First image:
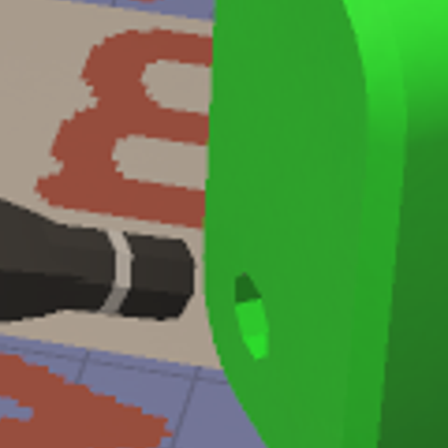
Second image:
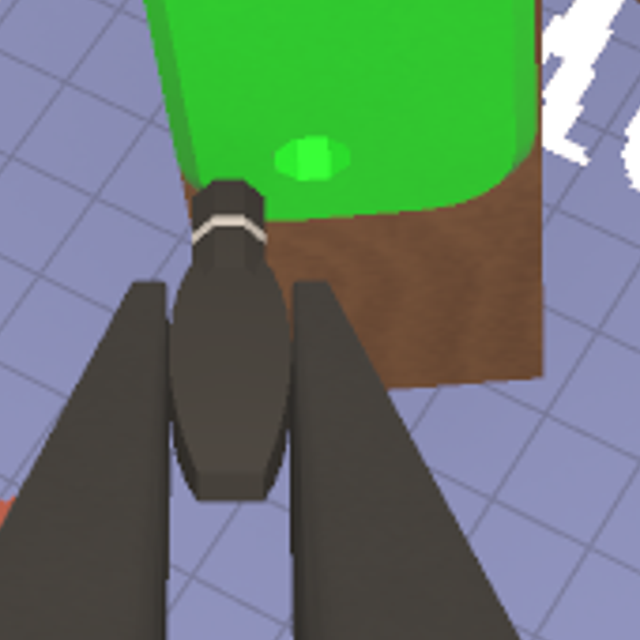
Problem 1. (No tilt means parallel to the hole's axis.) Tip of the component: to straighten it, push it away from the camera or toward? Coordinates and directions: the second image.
Toward
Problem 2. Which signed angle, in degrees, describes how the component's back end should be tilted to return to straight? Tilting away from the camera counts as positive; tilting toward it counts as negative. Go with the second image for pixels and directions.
+22.5°
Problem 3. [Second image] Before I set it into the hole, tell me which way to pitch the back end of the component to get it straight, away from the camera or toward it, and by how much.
Away from the camera by 22.5°
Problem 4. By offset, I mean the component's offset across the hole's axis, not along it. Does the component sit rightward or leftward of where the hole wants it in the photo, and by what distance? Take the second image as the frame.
Leftward, 5.5 mm
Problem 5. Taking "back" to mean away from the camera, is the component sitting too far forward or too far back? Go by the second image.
too far back
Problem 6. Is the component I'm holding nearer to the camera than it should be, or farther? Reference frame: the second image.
It's farther than it should be.
